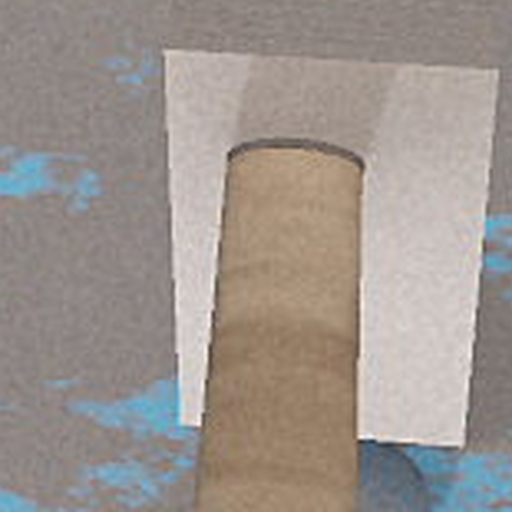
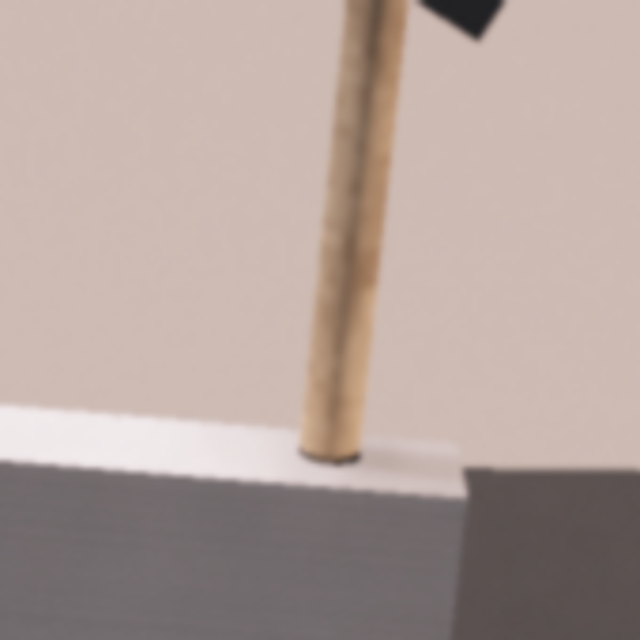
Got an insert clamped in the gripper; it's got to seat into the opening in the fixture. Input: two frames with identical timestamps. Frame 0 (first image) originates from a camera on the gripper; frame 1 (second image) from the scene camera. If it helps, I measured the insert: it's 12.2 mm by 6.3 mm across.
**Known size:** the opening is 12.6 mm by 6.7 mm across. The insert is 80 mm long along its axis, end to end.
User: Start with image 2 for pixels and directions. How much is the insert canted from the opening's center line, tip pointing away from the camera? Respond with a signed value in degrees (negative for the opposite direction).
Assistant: 0.2
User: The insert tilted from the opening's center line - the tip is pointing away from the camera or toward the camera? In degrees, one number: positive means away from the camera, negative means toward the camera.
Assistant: 0.2
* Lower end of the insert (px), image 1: (294, 165)
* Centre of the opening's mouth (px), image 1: (295, 163)
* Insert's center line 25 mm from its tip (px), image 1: (279, 428)
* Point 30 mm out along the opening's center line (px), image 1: (275, 488)
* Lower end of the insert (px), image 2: (328, 452)
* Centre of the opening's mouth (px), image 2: (329, 453)
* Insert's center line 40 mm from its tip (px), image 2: (371, 54)
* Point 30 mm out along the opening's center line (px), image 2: (361, 157)
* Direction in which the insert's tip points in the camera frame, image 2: [-0.06, 0.92, 0.39]
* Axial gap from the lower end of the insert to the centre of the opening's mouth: 0.2 mm
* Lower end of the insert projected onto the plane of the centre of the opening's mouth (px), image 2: (328, 453)
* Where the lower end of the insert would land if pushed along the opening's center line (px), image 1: (294, 163)
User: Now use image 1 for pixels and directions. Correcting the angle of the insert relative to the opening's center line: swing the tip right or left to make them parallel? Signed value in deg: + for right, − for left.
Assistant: 0.2
